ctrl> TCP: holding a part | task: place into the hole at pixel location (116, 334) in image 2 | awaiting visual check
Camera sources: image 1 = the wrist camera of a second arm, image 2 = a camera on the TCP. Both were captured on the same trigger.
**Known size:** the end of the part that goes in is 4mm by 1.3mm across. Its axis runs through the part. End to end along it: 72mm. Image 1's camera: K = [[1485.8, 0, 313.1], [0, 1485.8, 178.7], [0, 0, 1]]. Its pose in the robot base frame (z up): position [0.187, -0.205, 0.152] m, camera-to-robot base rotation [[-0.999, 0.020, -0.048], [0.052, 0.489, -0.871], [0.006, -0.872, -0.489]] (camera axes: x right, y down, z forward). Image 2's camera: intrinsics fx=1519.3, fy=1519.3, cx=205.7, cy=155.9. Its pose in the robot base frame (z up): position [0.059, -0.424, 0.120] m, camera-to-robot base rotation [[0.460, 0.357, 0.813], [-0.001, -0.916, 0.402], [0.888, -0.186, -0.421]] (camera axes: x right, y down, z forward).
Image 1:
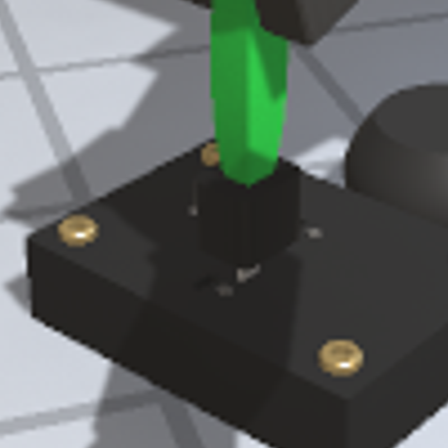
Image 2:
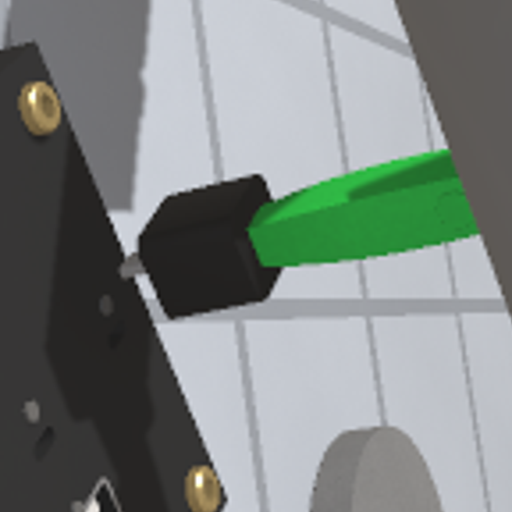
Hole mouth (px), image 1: (204, 282)
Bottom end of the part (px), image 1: (248, 273)
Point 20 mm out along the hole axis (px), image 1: (200, 154)
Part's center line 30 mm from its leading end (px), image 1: (249, 71)
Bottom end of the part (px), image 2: (127, 266)
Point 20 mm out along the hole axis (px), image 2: (288, 307)
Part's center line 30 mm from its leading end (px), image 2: (398, 205)
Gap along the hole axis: 4.6 mm
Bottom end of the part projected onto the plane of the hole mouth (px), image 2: (88, 272)
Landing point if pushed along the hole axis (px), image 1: (248, 302)

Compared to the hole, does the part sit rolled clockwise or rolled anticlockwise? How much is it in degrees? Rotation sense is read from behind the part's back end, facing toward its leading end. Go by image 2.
Hard to tell from this view: somewhere between 4° clockwise and 33° anticlockwise. A closer look or another angle would help.

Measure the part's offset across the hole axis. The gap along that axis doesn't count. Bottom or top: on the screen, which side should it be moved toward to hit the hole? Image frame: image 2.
bottom

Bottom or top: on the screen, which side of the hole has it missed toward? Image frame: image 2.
top

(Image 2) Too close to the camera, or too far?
Too close.

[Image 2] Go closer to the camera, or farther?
Farther.

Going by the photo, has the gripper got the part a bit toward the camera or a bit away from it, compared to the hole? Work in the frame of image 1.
A bit toward the camera, 5.2 mm.

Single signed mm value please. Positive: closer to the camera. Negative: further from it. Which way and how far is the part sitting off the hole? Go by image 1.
5.2
